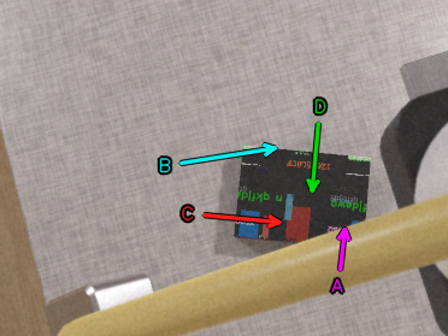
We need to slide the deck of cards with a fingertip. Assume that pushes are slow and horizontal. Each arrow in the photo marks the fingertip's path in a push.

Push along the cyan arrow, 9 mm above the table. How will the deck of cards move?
It slides, and turns clockwise by about 25° (seen from above).
